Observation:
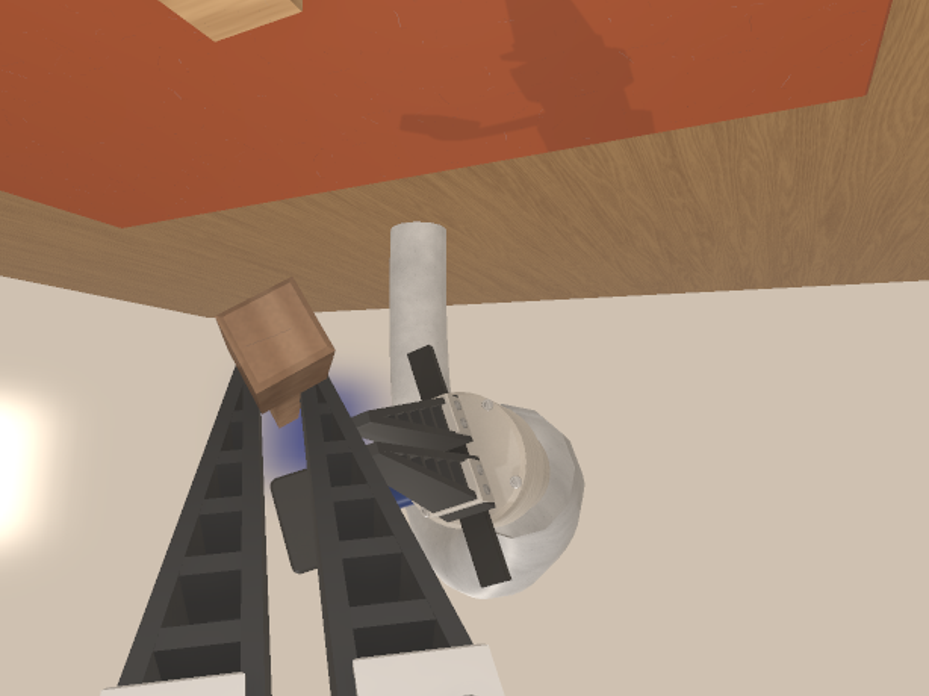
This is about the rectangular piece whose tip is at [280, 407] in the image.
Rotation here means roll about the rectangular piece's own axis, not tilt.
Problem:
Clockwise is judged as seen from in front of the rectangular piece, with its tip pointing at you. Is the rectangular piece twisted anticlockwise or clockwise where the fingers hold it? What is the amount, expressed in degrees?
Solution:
Clockwise, 24°
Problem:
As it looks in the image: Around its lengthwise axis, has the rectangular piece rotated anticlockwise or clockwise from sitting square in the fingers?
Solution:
Anticlockwise
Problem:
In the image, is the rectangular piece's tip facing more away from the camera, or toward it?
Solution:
Away
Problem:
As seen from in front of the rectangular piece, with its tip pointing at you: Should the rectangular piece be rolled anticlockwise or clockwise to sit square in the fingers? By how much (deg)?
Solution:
Anticlockwise, 24°
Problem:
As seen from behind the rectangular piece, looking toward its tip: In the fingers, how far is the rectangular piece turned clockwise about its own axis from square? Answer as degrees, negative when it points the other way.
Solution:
-24
